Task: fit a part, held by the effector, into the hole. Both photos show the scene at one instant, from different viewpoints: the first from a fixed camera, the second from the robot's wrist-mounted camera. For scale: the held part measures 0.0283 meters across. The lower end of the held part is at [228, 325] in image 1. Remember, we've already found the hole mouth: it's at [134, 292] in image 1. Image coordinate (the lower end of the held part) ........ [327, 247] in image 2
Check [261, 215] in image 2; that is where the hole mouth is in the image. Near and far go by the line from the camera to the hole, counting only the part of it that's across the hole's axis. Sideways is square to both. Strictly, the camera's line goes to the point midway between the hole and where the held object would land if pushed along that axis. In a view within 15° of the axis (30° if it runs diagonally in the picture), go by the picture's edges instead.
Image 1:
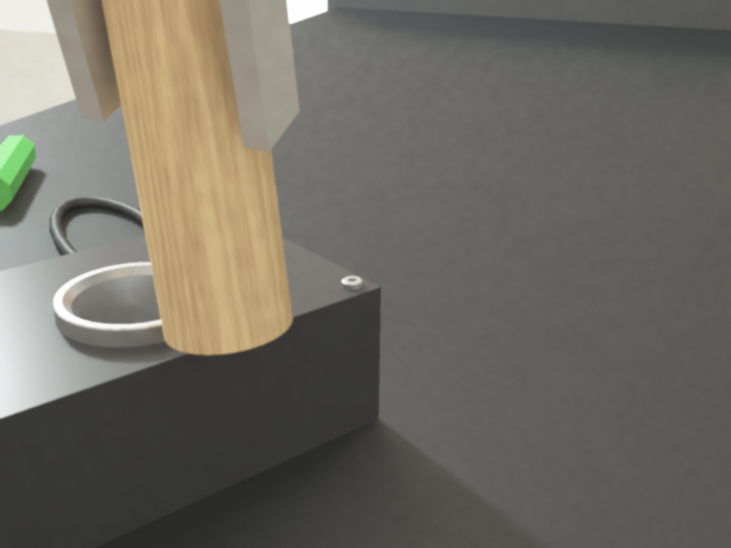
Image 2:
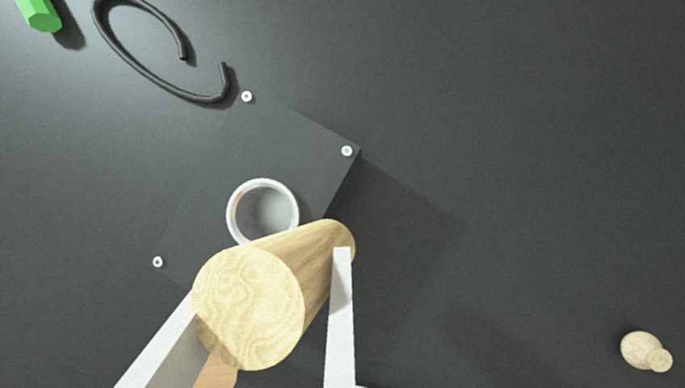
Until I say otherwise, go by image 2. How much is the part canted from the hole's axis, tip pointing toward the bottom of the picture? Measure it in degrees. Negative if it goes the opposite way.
3
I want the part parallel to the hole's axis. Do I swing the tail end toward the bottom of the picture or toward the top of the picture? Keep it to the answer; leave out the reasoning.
Down
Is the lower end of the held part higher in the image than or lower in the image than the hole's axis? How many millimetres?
30 mm lower
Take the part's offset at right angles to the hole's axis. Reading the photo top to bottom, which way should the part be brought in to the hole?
Toward the top
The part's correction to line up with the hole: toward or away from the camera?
Away
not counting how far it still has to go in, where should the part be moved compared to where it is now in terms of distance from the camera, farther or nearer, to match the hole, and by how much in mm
farther, 25 mm
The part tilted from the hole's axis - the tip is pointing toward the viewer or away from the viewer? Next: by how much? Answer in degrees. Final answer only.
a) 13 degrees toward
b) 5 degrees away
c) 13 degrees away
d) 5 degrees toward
d
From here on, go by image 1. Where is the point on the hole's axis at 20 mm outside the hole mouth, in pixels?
[127, 217]
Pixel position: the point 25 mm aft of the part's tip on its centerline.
[212, 218]
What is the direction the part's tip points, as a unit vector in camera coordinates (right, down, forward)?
[0.09, 0.93, 0.36]
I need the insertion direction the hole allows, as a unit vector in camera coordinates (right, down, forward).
[-0.01, 0.92, 0.40]
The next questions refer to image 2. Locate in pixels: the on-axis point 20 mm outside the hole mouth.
[246, 218]
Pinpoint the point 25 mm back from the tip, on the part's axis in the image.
[313, 257]
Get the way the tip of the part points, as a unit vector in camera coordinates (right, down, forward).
[0.17, 0.01, 0.99]
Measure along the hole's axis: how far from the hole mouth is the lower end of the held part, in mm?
5 mm
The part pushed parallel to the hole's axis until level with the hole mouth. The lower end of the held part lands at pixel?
[328, 245]
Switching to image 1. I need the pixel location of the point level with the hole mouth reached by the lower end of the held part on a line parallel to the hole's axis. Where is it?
[229, 345]
